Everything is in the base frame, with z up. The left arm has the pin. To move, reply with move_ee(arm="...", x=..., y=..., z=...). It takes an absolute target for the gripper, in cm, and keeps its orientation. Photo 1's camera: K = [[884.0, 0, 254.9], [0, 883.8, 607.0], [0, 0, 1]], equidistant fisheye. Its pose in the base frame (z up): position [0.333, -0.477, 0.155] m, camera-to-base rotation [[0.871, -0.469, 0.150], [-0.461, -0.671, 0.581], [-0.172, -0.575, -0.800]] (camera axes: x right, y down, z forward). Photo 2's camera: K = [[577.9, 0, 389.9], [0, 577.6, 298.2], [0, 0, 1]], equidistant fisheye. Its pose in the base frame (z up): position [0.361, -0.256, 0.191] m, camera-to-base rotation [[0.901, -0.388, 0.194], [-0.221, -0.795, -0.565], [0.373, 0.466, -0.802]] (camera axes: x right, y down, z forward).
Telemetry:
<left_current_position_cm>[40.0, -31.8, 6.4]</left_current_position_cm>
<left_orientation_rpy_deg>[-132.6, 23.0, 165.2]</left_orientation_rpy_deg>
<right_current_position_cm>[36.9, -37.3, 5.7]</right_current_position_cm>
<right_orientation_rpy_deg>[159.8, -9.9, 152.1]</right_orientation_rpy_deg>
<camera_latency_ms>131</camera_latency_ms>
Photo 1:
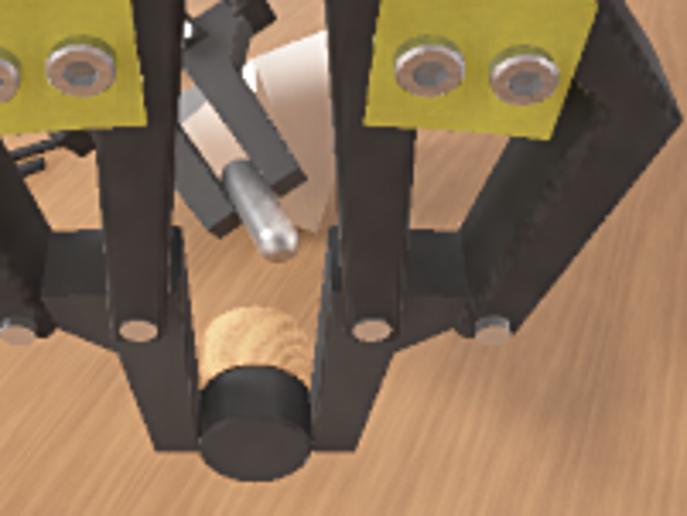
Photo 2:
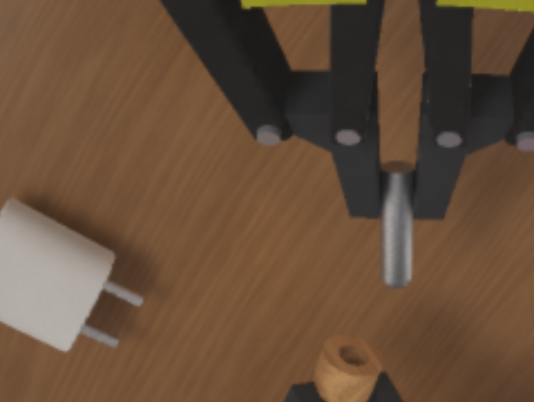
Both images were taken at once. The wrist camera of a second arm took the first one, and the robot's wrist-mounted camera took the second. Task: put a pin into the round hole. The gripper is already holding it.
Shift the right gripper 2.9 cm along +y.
move_ee(arm="right", x=36.9, y=-34.4, z=5.7)
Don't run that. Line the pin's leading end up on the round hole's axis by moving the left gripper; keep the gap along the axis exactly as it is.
move_ee(arm="left", x=39.5, y=-31.5, z=6.5)
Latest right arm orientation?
[159.8, -9.9, 152.1]
